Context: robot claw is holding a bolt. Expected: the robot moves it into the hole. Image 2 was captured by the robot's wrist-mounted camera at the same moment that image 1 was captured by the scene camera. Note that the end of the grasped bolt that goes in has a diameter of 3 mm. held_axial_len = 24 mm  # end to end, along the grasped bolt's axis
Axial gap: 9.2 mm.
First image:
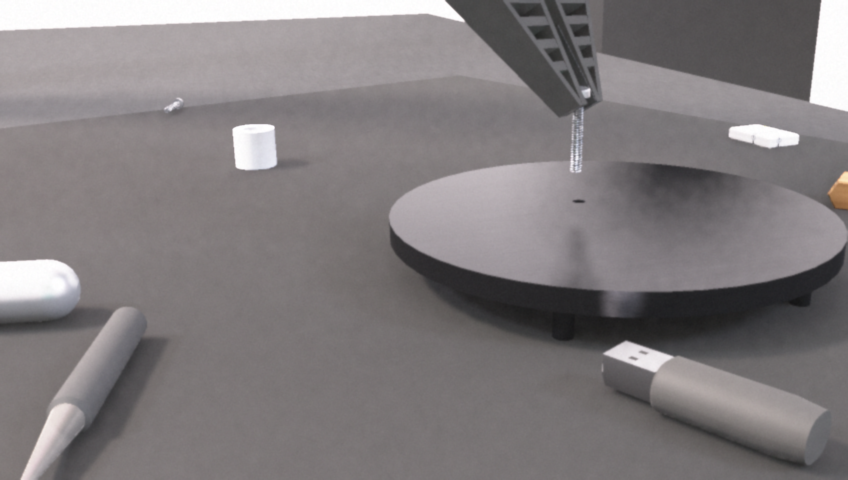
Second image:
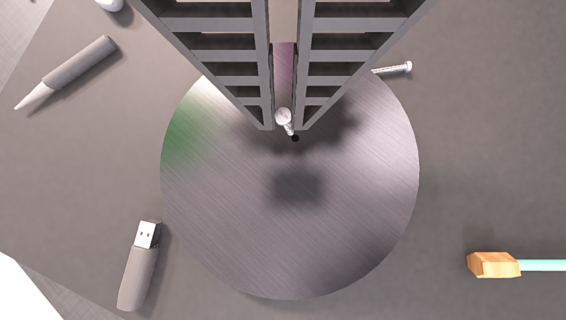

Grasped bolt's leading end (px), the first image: (575, 171)
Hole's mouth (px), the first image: (578, 201)
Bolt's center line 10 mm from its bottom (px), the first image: (577, 137)
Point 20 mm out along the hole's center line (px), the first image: (581, 132)
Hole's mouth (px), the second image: (295, 138)
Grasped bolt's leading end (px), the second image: (290, 132)
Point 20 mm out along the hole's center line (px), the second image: (295, 125)
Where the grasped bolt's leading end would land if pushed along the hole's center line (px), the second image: (291, 137)
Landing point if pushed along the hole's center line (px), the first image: (574, 202)
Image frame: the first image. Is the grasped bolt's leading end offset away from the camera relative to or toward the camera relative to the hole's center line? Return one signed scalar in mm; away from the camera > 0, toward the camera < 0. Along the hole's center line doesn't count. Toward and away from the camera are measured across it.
-1.6
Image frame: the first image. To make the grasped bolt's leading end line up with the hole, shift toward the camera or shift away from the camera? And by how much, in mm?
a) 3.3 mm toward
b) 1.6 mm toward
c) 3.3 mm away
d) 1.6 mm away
d
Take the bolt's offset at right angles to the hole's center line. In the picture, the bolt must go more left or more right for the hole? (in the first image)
More right
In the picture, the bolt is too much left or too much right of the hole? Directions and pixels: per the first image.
Too much left
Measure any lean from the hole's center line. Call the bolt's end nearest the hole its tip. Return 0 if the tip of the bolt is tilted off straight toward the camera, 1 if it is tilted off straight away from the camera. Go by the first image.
1
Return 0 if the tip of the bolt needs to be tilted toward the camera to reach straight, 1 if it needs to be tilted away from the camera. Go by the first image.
0
